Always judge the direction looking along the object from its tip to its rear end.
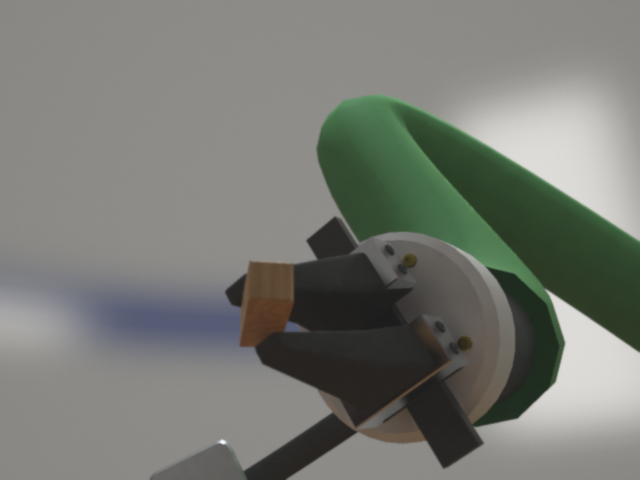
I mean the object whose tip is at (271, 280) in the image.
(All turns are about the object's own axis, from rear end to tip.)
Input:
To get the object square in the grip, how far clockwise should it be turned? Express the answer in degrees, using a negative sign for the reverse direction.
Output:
-27
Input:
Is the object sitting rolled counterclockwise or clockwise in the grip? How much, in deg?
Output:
27° clockwise
